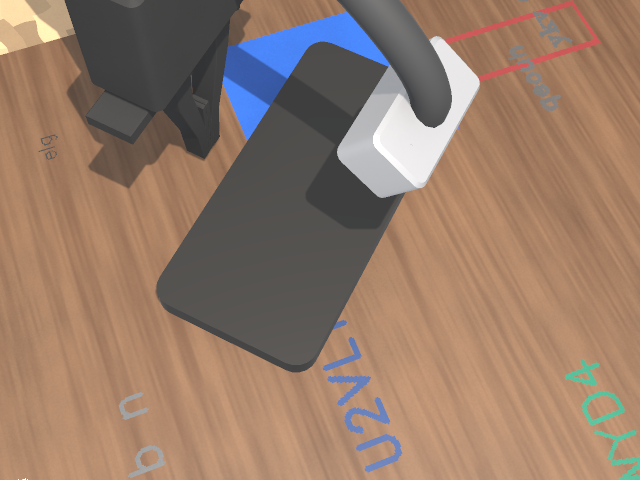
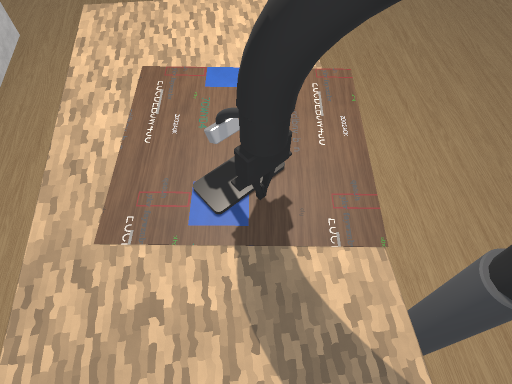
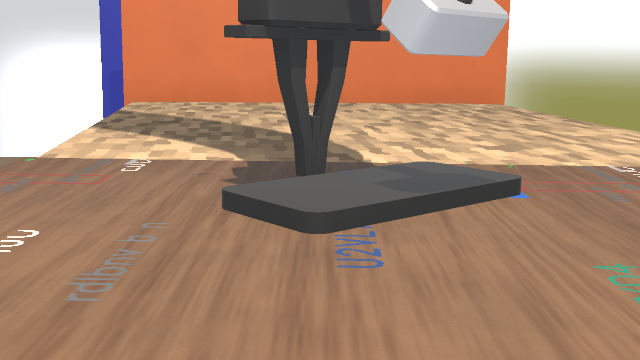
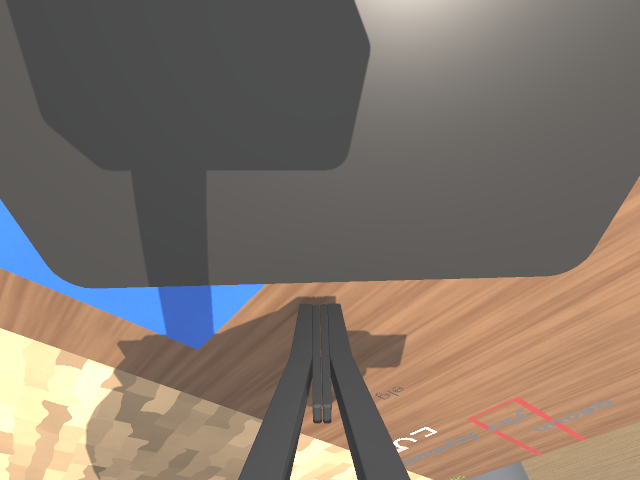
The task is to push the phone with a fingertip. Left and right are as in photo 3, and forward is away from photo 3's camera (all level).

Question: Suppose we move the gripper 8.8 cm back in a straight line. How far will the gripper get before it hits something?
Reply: About 1.8 cm
